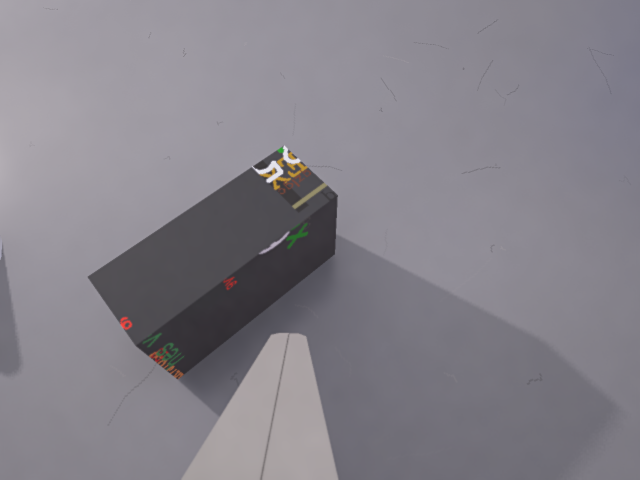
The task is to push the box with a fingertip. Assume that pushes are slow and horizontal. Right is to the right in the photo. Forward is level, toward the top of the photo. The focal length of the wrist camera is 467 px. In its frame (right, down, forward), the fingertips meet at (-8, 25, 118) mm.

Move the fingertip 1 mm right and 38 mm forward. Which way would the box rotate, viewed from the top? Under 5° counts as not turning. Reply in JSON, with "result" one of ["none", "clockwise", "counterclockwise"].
{"result": "counterclockwise"}

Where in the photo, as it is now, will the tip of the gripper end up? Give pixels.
(297, 210)

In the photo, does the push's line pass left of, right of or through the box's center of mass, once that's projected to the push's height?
Right of it

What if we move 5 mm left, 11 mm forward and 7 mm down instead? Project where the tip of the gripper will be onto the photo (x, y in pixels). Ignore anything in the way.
(273, 307)

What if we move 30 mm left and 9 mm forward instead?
(174, 305)

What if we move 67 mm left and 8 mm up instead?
(4, 329)

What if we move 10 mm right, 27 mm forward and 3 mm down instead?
(326, 247)

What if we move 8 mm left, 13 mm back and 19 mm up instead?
(243, 375)

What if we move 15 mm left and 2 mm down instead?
(230, 342)

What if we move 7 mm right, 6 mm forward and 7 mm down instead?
(318, 323)
